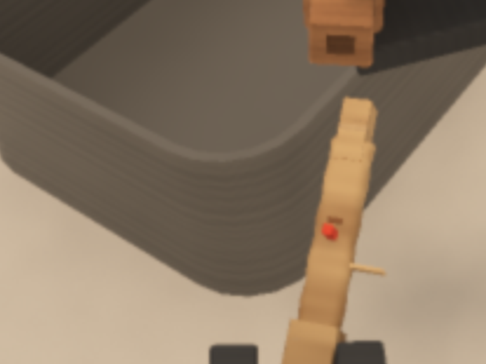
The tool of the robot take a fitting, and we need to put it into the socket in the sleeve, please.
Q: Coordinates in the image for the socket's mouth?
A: (340,45)

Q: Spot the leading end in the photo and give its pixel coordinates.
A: (361,104)

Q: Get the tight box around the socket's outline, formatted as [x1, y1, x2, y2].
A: [326, 35, 355, 56]

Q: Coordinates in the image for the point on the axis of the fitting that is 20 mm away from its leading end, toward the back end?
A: (335,240)

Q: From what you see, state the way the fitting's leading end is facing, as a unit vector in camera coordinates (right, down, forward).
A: [0.22, -0.87, 0.45]

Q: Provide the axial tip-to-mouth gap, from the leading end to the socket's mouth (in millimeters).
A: 10.7

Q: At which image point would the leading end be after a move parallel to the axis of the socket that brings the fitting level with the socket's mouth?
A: (363,50)

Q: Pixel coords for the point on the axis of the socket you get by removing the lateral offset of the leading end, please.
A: (337,99)

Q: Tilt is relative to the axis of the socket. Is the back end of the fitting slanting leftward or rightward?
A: It slants leftward.

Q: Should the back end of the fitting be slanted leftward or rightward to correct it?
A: It should be slanted rightward.

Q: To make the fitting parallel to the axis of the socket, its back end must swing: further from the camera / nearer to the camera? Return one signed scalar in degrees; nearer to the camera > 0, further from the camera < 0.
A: 20.8

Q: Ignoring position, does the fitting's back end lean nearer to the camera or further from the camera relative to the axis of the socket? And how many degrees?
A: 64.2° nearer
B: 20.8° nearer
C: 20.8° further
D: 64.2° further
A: C

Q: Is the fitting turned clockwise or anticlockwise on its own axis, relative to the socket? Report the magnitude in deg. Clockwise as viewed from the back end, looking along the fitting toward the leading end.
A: Unclear from this view: probably between 1.0° clockwise and 30.0° anticlockwise. A closer look or another angle would help.

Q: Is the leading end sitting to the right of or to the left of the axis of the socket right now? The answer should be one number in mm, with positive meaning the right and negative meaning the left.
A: 3.5

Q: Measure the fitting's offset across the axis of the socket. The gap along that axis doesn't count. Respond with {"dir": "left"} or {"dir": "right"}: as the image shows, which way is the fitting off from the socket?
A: {"dir": "right"}

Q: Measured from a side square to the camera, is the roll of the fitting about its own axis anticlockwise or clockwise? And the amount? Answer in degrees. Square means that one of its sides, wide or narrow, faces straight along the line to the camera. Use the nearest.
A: Can't tell exactly from this view: somewhere between 9.0° anticlockwise and 40.0° anticlockwise. A closer look or another angle would help.

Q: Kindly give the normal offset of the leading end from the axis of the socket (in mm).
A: 3.6
